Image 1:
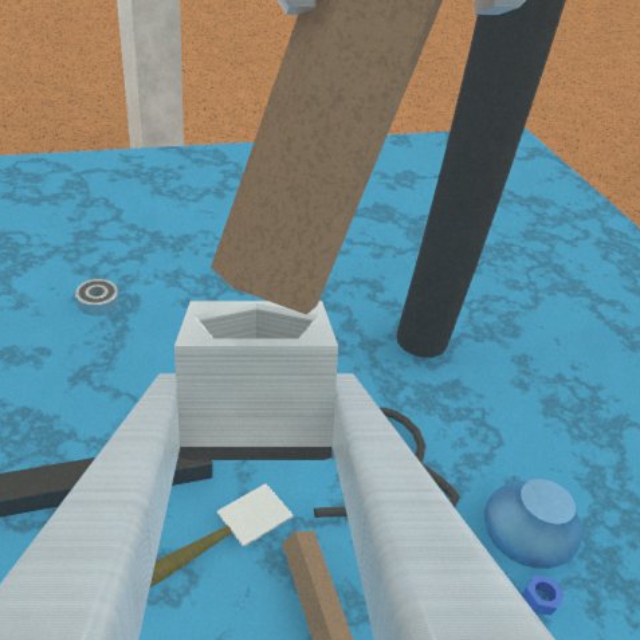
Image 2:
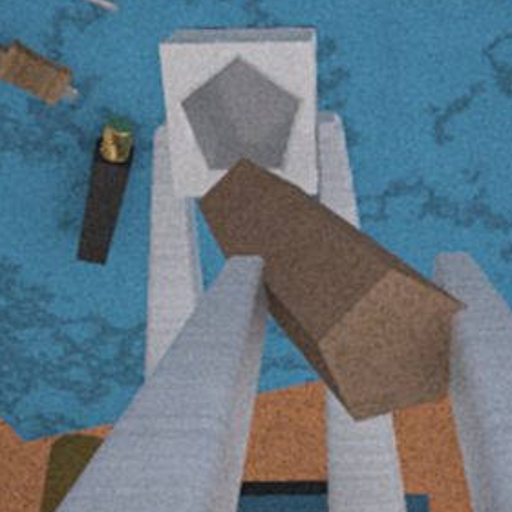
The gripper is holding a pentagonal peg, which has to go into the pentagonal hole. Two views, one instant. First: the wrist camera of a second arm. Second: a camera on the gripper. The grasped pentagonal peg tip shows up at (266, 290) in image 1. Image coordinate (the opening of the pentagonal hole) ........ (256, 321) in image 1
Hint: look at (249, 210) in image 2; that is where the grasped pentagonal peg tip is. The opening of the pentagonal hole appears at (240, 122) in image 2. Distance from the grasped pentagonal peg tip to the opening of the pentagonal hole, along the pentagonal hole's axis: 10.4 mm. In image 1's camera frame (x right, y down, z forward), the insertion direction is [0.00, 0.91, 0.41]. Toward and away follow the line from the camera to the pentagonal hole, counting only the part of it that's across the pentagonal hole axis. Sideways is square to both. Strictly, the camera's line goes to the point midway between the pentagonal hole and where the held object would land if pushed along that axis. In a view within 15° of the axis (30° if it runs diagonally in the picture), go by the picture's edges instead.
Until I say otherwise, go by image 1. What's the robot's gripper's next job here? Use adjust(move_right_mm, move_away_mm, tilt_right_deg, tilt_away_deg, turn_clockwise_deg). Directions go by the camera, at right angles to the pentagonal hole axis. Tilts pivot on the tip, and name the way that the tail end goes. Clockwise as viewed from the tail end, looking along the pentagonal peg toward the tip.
adjust(-1.9, 15.8, -21, -4, 3)
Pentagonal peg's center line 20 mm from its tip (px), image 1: (307, 181)
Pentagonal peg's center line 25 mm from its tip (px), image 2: (284, 243)
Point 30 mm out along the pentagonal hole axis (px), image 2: (222, 161)
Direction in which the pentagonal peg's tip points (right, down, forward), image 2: [-0.35, -0.32, 0.88]
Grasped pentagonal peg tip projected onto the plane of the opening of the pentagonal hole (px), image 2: (254, 194)
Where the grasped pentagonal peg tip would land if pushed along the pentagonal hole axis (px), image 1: (265, 345)
